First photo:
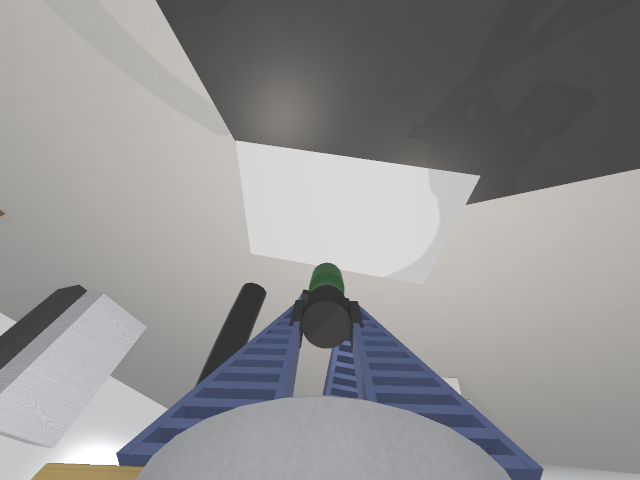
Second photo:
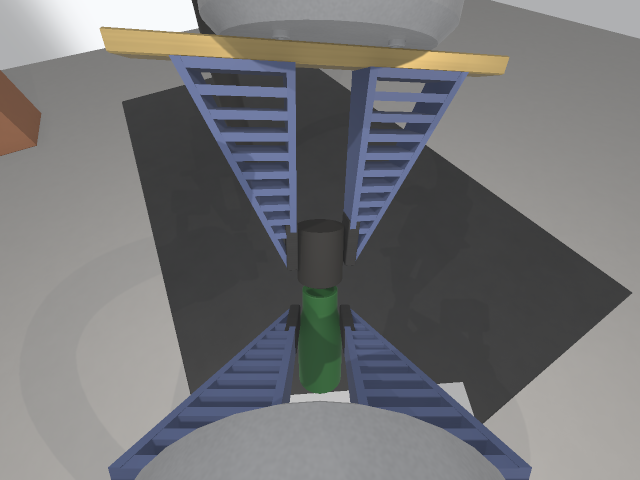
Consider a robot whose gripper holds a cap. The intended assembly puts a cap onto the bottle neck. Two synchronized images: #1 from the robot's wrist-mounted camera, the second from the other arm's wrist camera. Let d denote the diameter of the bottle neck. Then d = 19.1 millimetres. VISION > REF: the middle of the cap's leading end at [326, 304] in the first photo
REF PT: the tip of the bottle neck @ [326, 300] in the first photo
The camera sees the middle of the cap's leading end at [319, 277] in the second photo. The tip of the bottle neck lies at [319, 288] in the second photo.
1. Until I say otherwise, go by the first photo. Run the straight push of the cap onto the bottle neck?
Yes. It's lined up and straight, so guide it straight on.
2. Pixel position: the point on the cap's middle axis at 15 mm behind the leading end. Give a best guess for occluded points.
[326, 314]
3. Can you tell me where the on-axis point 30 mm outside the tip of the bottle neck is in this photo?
[326, 320]
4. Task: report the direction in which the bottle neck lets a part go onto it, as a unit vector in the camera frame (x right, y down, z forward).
[0.03, -0.09, 1.00]
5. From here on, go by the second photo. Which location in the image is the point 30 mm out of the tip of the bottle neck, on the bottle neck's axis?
[319, 235]
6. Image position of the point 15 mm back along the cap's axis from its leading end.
[319, 251]
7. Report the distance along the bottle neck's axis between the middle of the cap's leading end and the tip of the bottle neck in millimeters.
6.7 mm
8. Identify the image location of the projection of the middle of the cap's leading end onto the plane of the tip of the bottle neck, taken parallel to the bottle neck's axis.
[319, 288]
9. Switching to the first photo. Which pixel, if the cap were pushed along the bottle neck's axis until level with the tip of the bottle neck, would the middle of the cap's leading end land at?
[326, 300]
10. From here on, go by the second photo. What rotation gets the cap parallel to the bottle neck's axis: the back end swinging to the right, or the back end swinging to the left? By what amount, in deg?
0°
